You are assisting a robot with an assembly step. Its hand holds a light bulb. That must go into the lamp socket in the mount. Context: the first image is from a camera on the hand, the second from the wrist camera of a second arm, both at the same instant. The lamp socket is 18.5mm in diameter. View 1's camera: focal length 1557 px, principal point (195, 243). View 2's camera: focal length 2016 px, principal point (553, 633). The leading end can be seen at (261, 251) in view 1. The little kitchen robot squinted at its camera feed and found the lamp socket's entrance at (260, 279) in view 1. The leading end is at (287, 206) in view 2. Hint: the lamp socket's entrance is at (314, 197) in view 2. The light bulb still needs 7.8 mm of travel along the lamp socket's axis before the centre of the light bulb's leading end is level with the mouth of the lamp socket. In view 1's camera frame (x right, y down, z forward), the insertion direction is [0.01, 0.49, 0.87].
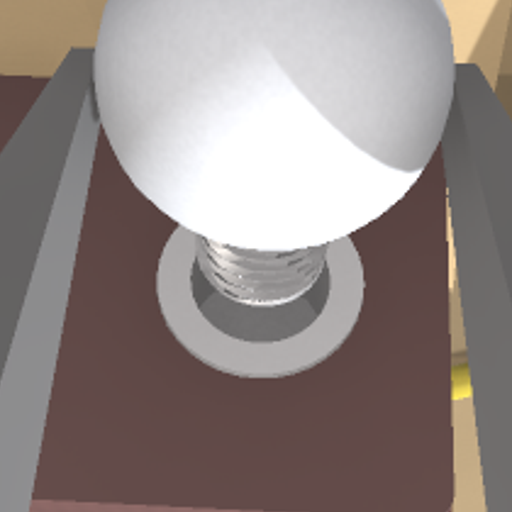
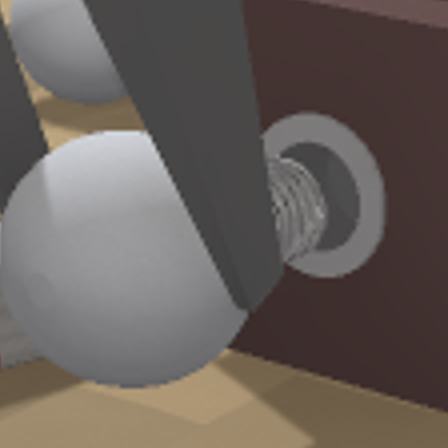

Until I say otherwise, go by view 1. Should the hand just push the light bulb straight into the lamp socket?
Yes. It's lined up and straight, so guide it straight in.
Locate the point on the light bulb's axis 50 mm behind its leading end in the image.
(277, 5)
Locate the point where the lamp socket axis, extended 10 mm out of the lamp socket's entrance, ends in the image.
(262, 242)
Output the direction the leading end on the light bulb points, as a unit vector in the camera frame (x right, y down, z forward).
[0.00, 0.49, 0.87]
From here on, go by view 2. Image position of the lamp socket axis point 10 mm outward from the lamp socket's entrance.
(278, 209)
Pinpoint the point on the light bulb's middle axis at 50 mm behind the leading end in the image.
(78, 278)
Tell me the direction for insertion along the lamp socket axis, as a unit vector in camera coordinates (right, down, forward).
[0.50, -0.37, 0.78]
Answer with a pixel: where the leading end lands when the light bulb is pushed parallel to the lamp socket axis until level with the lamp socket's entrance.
(315, 197)
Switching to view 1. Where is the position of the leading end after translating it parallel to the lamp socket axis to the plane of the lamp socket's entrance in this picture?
(259, 279)
